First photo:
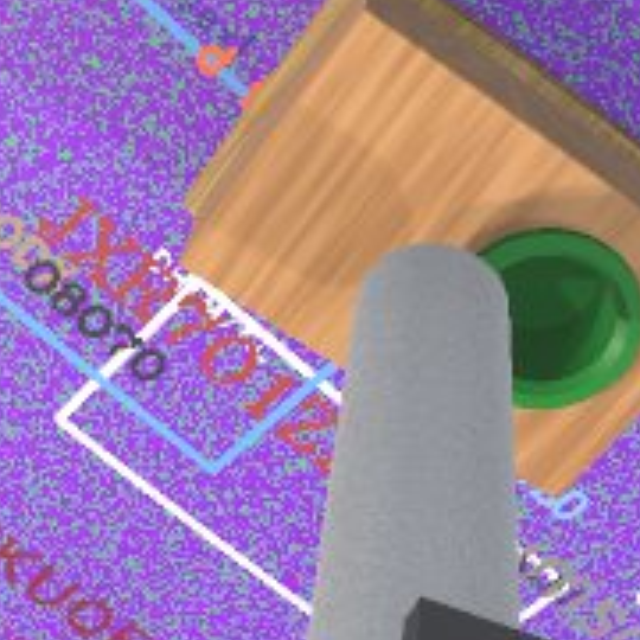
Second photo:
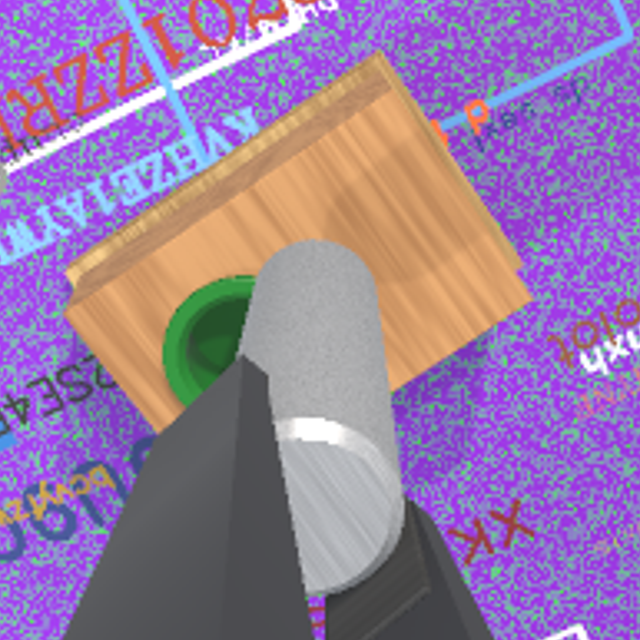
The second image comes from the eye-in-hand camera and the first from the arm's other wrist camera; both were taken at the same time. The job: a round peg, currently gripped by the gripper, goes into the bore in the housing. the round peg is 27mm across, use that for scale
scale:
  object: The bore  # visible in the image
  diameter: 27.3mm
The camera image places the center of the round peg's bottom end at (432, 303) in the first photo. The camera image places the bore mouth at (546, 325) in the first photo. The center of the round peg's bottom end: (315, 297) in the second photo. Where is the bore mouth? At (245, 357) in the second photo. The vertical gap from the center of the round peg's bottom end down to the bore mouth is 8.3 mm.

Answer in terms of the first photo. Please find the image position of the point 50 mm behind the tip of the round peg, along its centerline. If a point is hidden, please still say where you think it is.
(422, 490)

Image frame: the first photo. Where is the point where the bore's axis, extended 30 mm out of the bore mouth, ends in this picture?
(561, 413)

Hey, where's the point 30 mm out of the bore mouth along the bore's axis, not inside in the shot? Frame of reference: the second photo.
(243, 412)

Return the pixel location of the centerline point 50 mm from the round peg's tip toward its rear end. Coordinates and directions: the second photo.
(310, 375)

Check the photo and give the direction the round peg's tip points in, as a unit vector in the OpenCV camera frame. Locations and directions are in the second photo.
[0.06, -0.16, 0.99]

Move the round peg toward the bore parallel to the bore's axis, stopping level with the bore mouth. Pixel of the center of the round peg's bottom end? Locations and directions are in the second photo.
(313, 285)

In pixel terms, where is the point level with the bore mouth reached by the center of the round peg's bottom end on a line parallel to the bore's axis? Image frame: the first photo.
(431, 282)

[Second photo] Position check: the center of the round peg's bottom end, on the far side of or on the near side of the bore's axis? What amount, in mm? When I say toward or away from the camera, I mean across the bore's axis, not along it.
near side, 16.5 mm

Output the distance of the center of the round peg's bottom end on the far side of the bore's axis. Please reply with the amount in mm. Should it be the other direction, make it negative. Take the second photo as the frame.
-16.5

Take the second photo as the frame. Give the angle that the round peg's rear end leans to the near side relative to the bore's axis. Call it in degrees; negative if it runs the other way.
3.6

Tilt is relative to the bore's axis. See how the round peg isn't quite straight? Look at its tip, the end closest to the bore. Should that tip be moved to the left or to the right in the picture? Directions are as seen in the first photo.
Left

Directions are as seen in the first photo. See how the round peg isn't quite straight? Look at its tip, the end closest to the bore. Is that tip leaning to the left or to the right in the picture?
Right
